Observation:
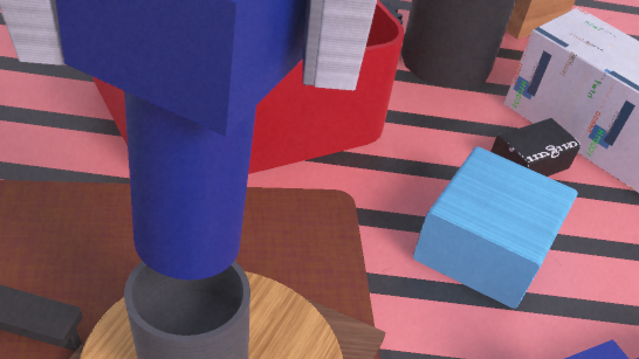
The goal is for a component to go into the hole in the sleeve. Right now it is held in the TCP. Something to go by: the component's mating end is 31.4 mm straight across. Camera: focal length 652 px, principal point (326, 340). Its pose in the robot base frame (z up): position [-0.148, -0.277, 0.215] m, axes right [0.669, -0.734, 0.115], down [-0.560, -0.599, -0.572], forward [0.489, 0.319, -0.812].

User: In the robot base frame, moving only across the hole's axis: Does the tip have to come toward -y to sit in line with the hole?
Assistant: yes
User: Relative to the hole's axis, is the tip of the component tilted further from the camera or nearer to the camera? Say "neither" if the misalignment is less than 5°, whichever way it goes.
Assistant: neither
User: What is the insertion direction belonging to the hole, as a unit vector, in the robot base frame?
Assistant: [0.00, 0.00, -1.00]
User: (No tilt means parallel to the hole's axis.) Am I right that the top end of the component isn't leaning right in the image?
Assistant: No
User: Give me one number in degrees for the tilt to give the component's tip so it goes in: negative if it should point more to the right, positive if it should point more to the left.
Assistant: -4°
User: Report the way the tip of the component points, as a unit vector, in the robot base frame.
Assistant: [-0.07, 0.04, -1.00]
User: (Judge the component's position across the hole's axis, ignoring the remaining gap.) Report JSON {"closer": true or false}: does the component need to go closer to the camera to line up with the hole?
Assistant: {"closer": true}
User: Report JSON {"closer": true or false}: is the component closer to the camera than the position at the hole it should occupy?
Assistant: {"closer": false}
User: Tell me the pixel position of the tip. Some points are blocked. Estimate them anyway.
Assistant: (187, 245)
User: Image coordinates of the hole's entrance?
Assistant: (188, 290)
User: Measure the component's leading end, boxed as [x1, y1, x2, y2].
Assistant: [141, 213, 232, 279]
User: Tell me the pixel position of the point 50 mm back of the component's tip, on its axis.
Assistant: (191, 101)
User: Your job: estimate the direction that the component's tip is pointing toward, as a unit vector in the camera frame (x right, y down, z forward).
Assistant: [-0.19, 0.58, 0.79]
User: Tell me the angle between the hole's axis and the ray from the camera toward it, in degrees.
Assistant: 39°
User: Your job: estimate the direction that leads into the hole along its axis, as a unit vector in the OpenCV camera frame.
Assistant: [-0.11, 0.57, 0.81]
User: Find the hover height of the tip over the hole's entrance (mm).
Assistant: 15.0 mm
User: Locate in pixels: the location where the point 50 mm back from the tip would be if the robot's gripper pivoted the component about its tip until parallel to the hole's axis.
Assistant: (175, 102)
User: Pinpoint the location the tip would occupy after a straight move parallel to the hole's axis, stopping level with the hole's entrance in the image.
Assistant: (190, 277)
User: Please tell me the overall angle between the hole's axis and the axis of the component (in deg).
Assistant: 4°
